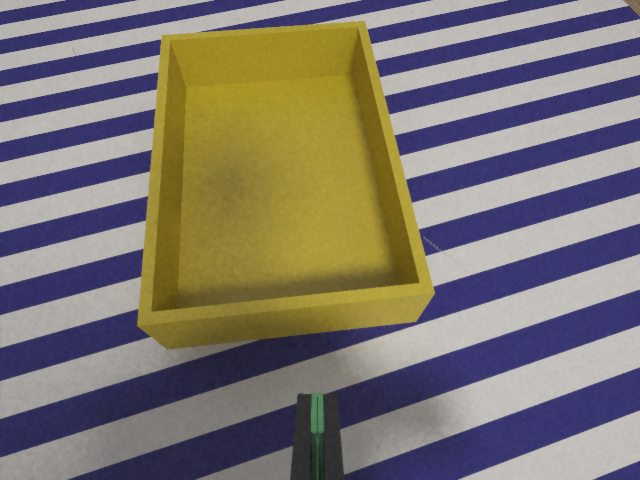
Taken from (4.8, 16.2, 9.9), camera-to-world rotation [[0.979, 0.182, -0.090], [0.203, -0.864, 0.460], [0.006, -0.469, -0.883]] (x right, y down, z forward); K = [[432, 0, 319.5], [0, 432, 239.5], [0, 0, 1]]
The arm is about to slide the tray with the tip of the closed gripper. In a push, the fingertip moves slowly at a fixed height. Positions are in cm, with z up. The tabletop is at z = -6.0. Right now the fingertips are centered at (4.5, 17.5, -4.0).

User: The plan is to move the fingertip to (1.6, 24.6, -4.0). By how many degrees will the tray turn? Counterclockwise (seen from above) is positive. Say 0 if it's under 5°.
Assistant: 0

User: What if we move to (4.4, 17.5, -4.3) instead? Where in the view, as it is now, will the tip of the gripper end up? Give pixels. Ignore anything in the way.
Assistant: (314, 419)
